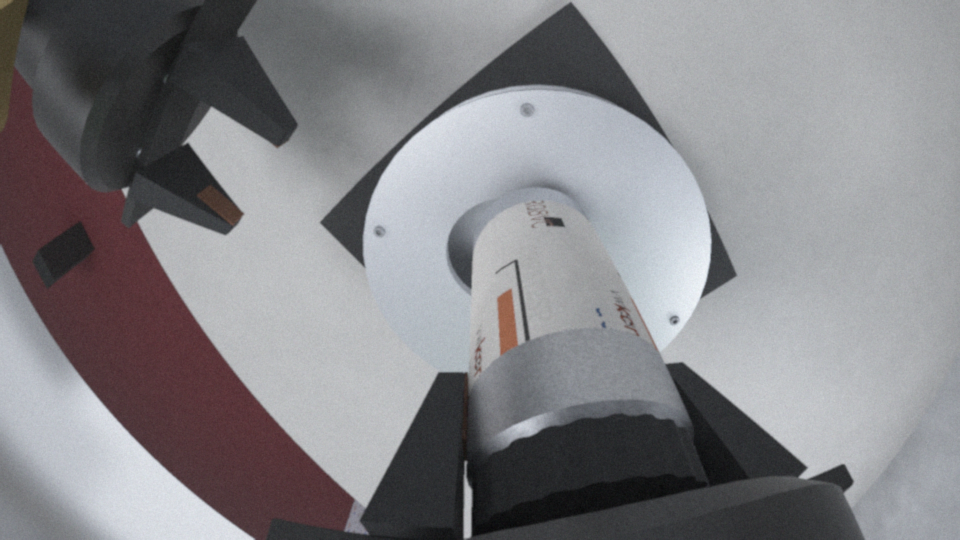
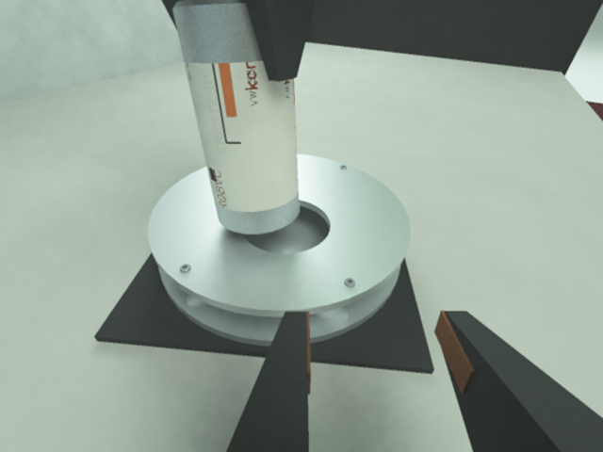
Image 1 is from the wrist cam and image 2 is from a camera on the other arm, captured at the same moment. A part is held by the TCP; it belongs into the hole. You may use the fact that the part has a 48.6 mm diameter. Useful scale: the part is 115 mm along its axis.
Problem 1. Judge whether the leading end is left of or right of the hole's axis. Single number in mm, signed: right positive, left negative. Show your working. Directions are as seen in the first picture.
Leading end at [533, 241], hole at [508, 257]
Gap along the axis ≈ 7.5 mm
Pushed straight in, it lands at [532, 233]
Its miss has a component of 23.5 px right
Scale that way ≈ 2.3 px/mm
Offset = 23.5 / 2.3 = 10.2 mm
Answer: 10.2
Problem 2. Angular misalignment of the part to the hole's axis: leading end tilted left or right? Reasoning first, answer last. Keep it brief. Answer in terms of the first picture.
Leading end at [533, 241]
50 mm back along its center line: [551, 319]
If it were straight, that would be at [533, 318]
The difference has a component of 18.3 px right
At about 3.31 px/mm, that's 18.3 / 3.31 = 5.5 mm
Its back end leans asin(5.5 / 50) = 6° that way, so its leading end points left
Answer: left
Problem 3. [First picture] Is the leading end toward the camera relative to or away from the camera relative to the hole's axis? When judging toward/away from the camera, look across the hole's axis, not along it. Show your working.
The first picture: leading end at [533, 241], hole at [508, 257]
The second picture: leading end at [259, 213], hole at [285, 222]
Let g be the gap along the axis, d the offset away from the first picture's camera, and s the offset to the right in the first picture
s ≈ 10.2 mm
In the first picture it looks -7.3 mm out along the axis: 0.49 g + 0.87 d - 0.05 s = -7.3
In the second picture it looks 5.5 mm out along the axis: 0.79 g + 0.42 d + 0.44 s = 5.5
Solving: g = 7.8 mm, d = -12.2 mm
Answer: toward
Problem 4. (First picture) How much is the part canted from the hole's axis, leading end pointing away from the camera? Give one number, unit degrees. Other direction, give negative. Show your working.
Leading end at [533, 241]
50 mm back along its center line: [551, 319]
If it were straight, that would be at [533, 318]
The difference has a component of 1.1 px away from the camera
At about 2.62 px/mm, that's 1.1 / 2.62 = 0.4 mm
Its back end leans asin(0.4 / 50) = 0° that way
Answer: 0
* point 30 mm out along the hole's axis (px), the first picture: [504, 296]
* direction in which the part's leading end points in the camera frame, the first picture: [0.00, -0.52, 0.85]
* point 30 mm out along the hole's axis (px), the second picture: [285, 180]
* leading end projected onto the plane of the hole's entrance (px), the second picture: [260, 223]
